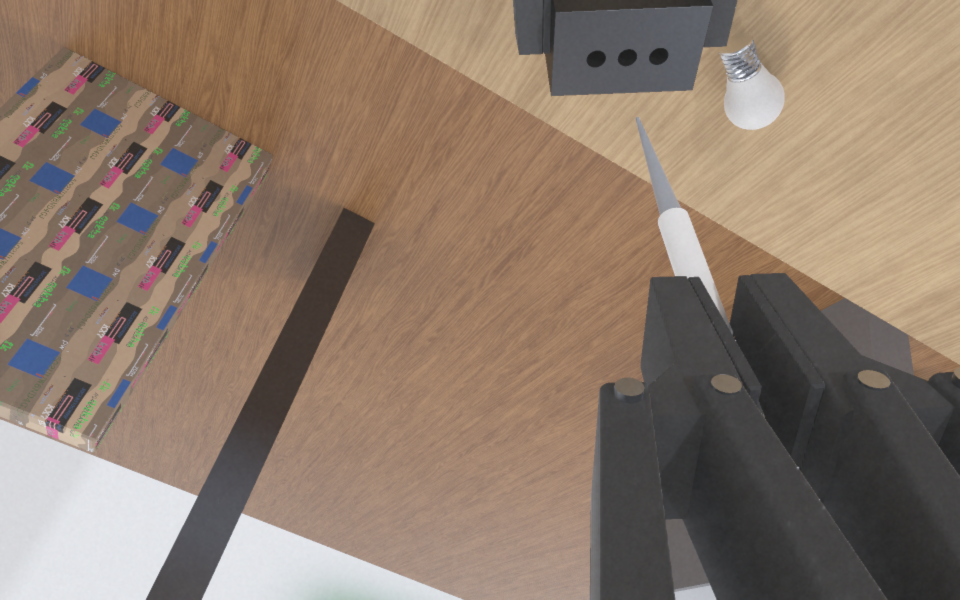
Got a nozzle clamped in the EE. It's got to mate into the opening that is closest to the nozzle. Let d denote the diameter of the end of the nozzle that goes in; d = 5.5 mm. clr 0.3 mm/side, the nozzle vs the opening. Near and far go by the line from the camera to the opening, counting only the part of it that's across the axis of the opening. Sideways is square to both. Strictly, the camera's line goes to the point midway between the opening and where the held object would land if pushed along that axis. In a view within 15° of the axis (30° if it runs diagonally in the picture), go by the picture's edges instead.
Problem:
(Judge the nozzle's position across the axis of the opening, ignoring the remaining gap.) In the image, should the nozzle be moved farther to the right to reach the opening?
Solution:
Yes
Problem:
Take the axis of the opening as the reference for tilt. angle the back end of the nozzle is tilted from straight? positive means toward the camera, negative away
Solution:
+2°
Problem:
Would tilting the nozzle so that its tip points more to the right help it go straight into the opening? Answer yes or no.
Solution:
yes
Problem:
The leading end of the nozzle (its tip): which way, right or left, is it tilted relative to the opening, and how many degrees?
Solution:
Left, 3°
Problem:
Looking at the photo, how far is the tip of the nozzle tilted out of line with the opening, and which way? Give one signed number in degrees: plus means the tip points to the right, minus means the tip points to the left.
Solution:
-3°
